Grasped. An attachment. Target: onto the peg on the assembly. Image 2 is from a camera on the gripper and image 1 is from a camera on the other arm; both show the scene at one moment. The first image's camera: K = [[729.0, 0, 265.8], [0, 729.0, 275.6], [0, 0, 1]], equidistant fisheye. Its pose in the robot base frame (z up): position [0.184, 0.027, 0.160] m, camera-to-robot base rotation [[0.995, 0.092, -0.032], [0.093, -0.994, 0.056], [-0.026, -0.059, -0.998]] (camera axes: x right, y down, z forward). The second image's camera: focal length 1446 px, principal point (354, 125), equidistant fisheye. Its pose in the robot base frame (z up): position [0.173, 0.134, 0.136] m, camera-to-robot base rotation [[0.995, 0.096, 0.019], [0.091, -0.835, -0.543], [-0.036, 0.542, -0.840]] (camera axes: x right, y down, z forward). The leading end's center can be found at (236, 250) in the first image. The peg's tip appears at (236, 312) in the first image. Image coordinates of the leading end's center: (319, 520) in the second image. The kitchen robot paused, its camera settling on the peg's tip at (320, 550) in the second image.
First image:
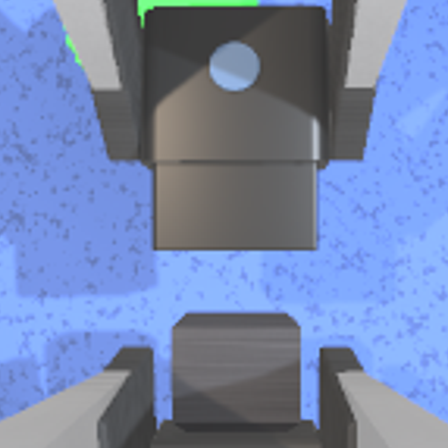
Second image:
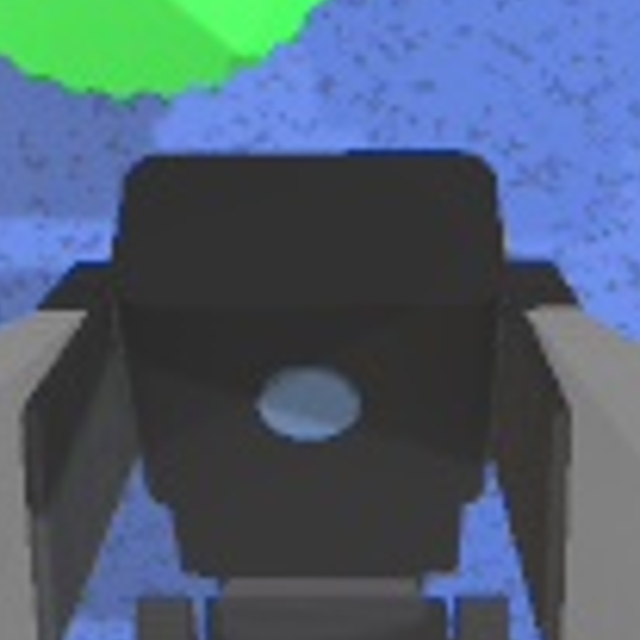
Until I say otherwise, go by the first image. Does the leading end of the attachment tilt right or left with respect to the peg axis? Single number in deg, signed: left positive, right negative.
0
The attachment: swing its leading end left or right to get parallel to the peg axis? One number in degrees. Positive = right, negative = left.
0
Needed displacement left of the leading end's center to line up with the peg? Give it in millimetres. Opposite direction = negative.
0
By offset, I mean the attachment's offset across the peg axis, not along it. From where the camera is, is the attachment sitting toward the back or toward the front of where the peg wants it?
front
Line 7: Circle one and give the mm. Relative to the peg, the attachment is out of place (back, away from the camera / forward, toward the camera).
Forward, toward the camera, 4 mm
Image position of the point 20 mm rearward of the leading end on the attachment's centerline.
(236, 119)
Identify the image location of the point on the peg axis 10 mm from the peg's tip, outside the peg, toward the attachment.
(236, 248)
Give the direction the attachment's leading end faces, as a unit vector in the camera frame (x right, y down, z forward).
[0.00, 1.00, 0.04]
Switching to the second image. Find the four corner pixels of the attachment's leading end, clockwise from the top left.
(189, 465), (452, 464), (459, 577), (179, 577)
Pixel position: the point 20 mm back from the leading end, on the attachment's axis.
(313, 371)
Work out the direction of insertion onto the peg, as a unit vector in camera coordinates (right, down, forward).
[0.00, 0.78, 0.62]
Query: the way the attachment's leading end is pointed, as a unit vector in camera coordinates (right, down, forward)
[0.01, 0.78, 0.62]
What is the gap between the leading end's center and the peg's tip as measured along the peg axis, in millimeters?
10
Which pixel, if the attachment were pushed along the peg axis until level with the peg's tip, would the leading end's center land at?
(321, 580)
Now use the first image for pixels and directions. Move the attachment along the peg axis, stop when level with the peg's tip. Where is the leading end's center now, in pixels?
(236, 314)
